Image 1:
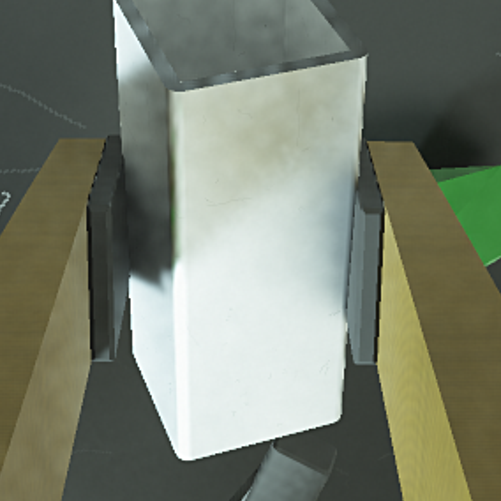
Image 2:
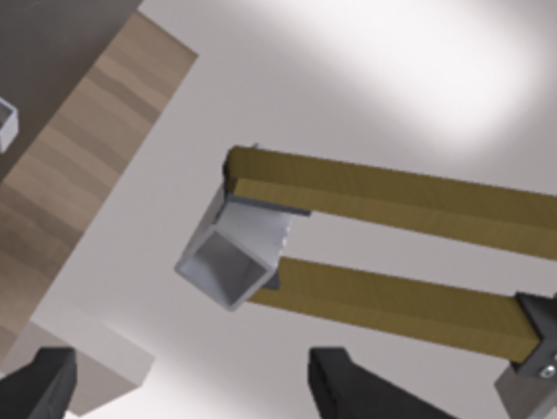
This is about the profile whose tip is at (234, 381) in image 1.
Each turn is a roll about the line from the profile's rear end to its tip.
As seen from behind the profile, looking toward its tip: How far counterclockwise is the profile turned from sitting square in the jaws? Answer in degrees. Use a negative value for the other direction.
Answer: 20
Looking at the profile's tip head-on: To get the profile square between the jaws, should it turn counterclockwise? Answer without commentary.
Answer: Yes
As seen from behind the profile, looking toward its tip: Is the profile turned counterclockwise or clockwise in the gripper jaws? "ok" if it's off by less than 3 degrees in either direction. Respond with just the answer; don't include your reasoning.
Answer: Counterclockwise
